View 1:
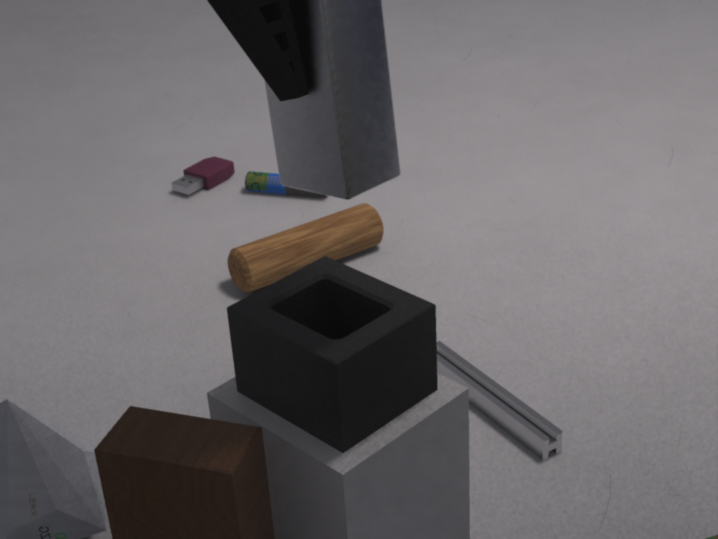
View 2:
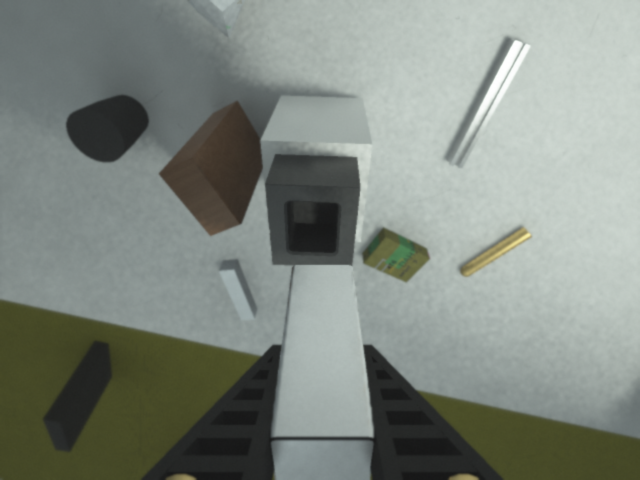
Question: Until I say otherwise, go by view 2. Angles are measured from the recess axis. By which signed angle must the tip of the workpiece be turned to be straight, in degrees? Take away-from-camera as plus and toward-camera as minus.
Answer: -7.1°
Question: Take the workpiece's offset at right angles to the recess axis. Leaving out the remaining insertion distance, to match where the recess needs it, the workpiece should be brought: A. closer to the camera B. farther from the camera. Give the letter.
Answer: A
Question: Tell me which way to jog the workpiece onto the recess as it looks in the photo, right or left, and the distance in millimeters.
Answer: Left, 5.5 millimeters
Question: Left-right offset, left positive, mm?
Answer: -5.5 mm
